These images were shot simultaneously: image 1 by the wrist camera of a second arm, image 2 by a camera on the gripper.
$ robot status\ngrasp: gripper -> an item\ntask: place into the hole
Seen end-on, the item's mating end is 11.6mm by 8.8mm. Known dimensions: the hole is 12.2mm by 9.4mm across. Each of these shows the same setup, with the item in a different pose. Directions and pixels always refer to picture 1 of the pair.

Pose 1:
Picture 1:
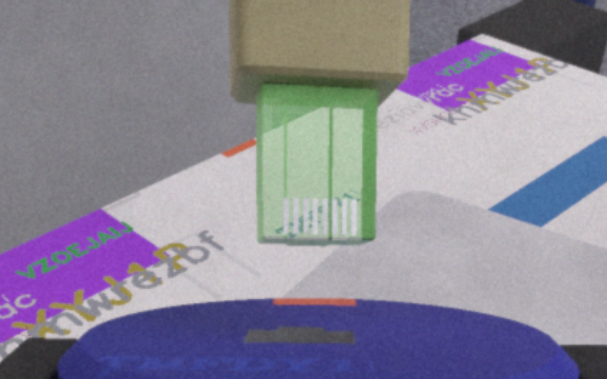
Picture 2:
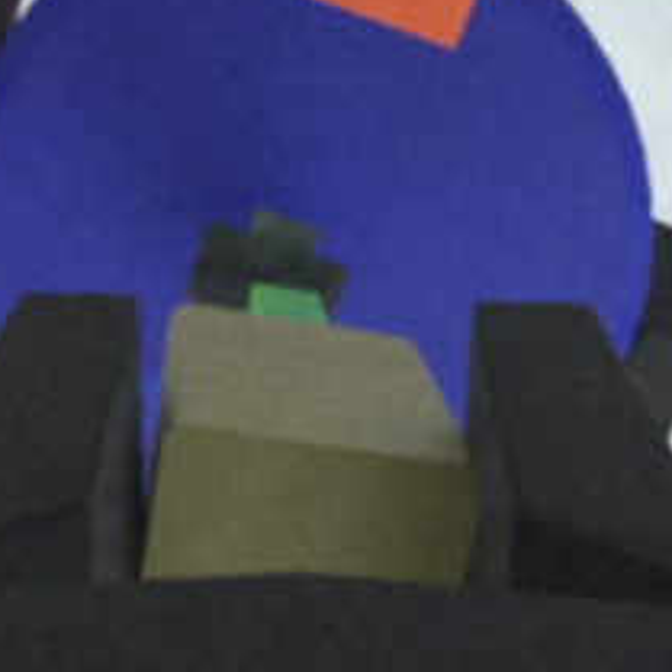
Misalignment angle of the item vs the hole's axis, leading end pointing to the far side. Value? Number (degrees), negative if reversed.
-9

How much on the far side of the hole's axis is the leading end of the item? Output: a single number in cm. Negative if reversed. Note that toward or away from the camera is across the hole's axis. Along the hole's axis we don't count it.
-0.20

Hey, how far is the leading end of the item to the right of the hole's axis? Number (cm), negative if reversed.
0.15

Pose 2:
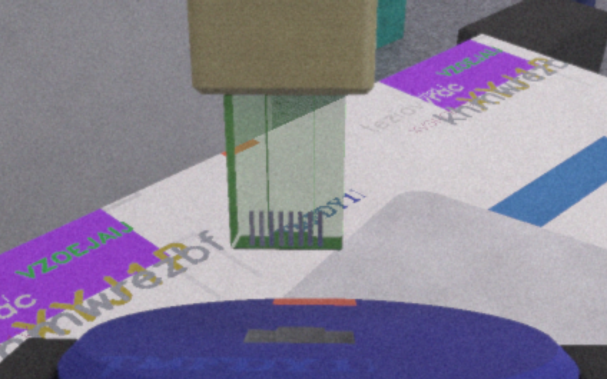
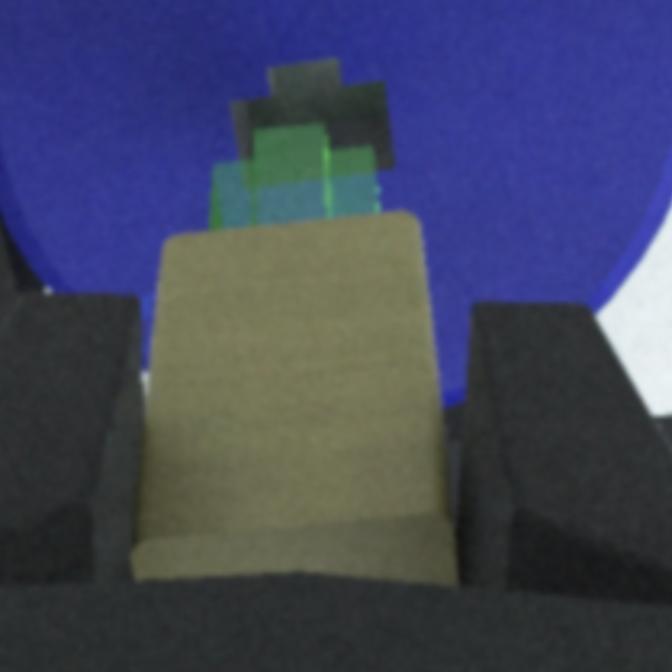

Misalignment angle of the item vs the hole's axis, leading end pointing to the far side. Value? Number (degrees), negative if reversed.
9

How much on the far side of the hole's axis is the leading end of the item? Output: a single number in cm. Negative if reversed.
-0.11

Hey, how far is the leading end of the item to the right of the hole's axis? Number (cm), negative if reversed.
-0.13

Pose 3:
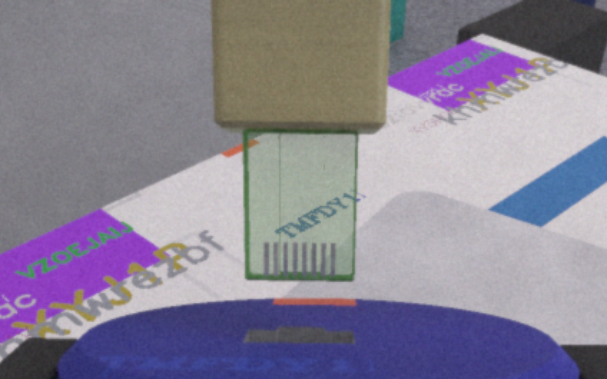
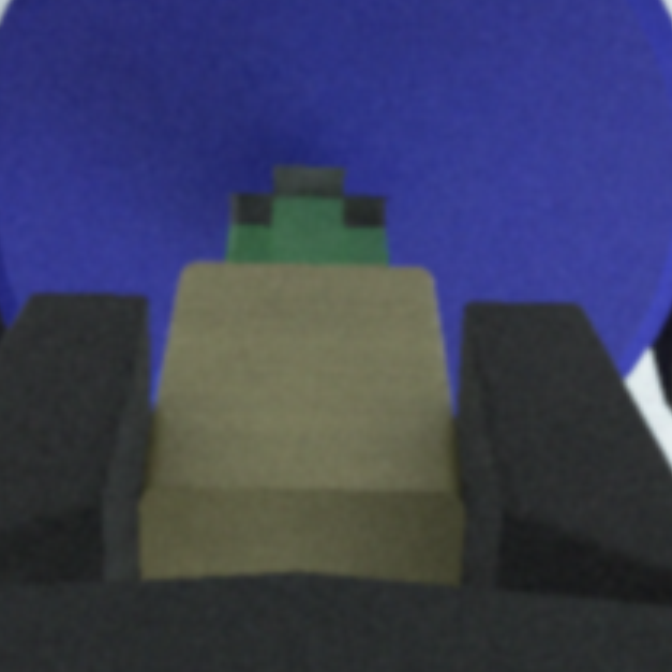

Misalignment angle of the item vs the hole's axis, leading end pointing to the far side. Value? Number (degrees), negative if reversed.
0

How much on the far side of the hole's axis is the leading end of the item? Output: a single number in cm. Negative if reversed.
0.00

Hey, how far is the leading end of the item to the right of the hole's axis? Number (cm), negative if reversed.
0.00

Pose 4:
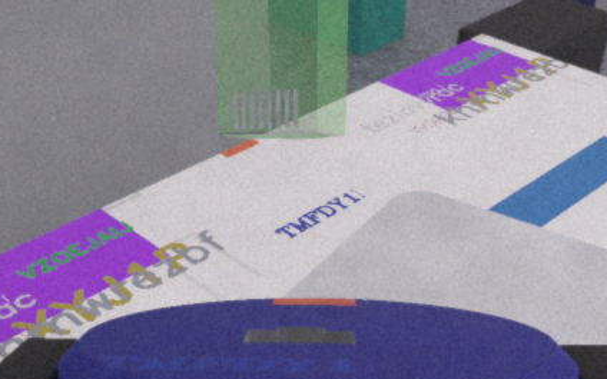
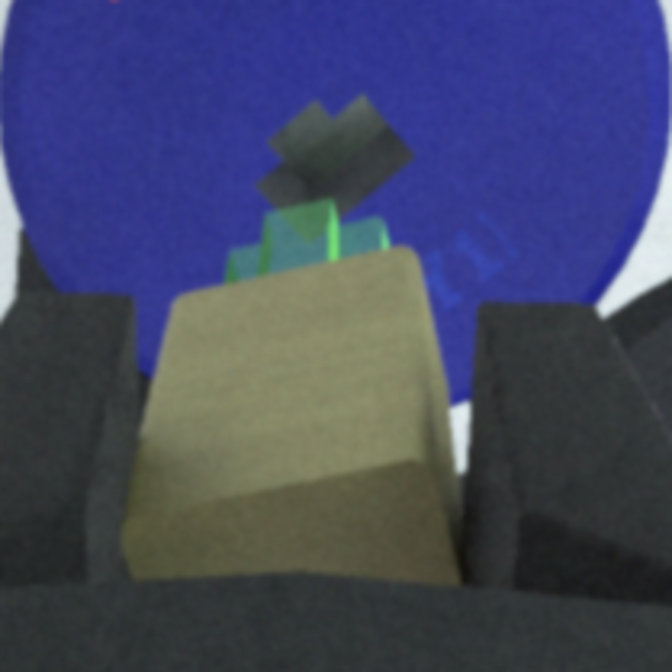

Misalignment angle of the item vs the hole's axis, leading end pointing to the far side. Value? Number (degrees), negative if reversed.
-1

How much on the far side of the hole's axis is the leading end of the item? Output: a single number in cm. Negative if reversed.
0.01

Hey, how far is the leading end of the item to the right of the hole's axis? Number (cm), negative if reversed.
-0.20

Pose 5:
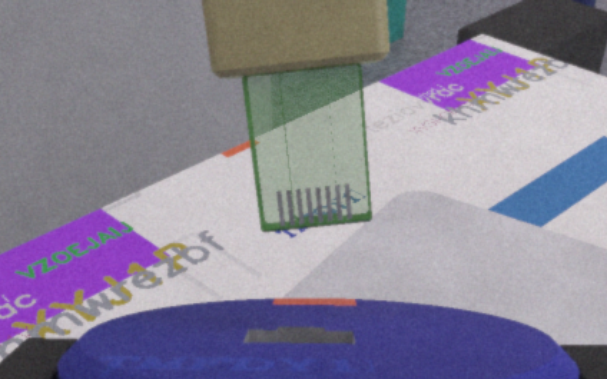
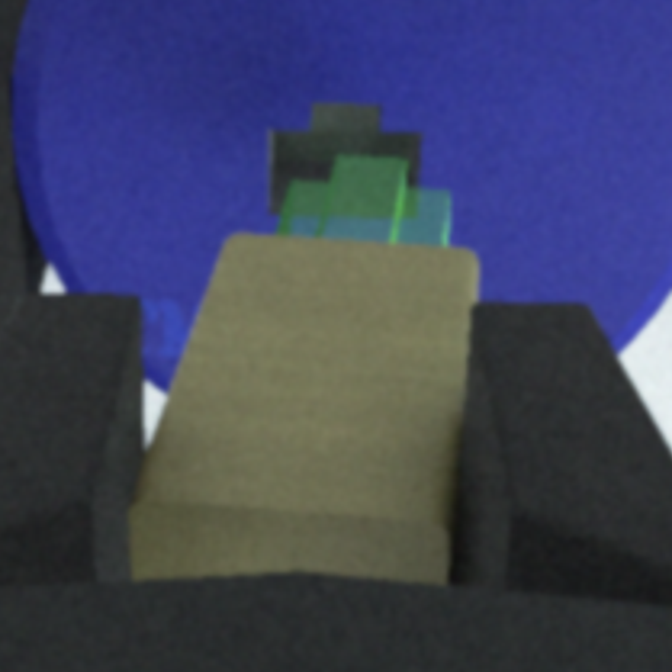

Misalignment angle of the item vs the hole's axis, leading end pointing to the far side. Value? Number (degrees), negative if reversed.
5

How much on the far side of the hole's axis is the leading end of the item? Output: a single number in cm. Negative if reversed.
0.01

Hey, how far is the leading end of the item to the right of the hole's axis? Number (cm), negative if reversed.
0.17
